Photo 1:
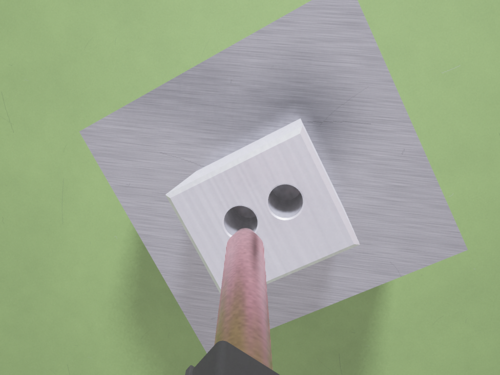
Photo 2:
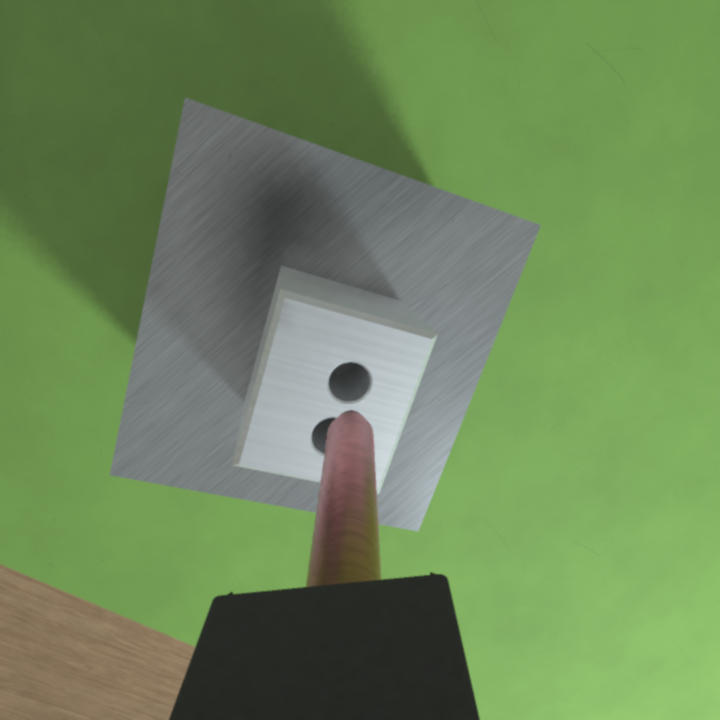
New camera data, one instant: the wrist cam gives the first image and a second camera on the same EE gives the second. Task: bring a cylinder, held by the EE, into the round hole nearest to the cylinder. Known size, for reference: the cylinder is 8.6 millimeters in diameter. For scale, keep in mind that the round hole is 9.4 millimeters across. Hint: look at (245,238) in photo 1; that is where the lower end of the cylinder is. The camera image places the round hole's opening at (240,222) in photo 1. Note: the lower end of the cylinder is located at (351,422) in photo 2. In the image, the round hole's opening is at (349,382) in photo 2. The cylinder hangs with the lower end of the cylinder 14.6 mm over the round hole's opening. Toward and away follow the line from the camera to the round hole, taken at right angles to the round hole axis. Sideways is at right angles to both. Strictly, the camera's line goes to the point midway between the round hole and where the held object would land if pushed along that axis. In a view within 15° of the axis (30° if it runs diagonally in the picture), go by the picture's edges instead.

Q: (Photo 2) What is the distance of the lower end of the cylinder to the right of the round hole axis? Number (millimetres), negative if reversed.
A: -2.3
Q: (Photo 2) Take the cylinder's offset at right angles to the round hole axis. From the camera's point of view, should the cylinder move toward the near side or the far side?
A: Toward the near side.
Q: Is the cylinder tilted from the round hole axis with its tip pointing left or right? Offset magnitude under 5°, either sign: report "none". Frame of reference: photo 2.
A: Right
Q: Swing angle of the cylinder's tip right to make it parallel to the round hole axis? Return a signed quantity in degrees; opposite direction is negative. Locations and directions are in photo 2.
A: -8
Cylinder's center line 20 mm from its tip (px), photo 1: (244,284)
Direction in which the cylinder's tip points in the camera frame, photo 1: [0.00, -0.32, 0.95]
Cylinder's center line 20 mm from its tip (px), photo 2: (348,478)
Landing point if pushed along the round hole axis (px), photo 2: (342,394)
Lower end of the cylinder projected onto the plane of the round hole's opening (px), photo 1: (251,220)
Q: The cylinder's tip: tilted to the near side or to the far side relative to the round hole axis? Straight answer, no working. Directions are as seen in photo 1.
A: Near side
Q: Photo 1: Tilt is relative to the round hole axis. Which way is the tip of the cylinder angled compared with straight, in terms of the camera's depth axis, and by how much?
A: Toward the camera, 3°
